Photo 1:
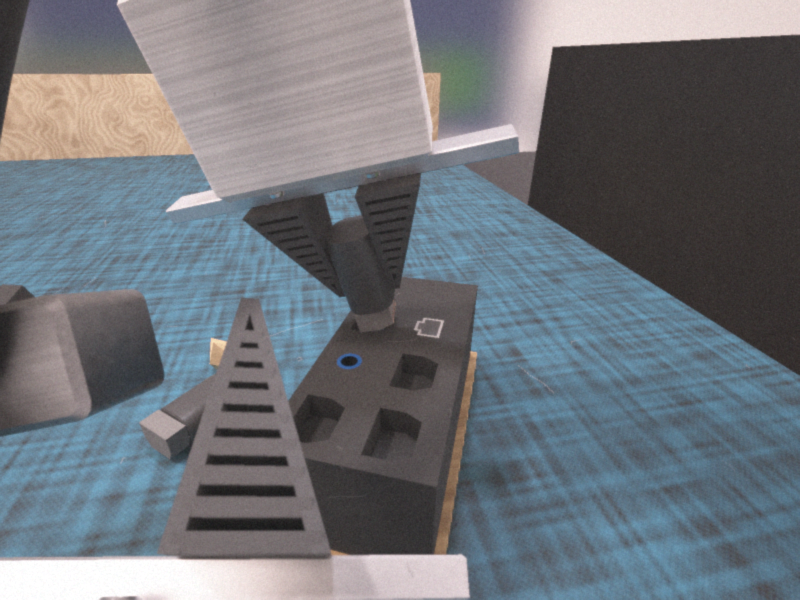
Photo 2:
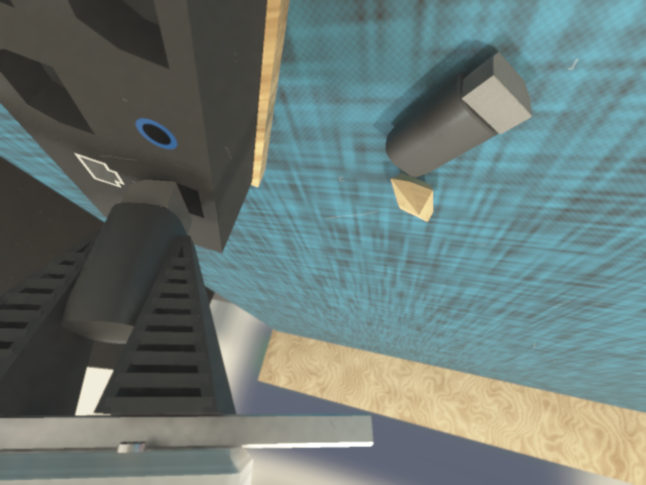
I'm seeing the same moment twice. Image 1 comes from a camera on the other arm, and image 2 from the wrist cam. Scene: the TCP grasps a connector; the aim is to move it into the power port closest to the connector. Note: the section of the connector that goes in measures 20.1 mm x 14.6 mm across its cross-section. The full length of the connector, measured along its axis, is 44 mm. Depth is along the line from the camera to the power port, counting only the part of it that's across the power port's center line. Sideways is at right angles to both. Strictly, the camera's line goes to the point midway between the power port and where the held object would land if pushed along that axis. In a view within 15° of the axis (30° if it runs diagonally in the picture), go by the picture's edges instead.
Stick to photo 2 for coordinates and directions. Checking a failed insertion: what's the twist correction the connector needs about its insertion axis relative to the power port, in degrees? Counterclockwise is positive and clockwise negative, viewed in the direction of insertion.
-9.5°
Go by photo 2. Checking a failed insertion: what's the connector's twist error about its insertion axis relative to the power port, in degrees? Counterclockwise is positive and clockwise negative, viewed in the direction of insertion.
9.5°
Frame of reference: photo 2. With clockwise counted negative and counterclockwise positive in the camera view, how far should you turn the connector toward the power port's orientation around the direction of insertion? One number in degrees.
-9.5°
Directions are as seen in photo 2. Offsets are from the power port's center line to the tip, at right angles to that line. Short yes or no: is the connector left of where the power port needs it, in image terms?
Yes
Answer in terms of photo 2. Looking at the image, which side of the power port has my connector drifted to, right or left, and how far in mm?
Left, 4 mm
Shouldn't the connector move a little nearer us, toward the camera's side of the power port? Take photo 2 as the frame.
No
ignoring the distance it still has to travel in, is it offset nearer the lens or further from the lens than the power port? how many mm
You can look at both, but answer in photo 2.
nearer the lens, 1 mm
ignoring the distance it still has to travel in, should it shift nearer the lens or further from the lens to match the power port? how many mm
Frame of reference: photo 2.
further from the lens, 1 mm
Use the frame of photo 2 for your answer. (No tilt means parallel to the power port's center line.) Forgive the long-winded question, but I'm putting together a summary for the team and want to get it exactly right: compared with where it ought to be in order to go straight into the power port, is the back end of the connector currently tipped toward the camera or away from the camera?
Toward
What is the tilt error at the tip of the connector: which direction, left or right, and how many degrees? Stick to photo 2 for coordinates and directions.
Left, 6.9°
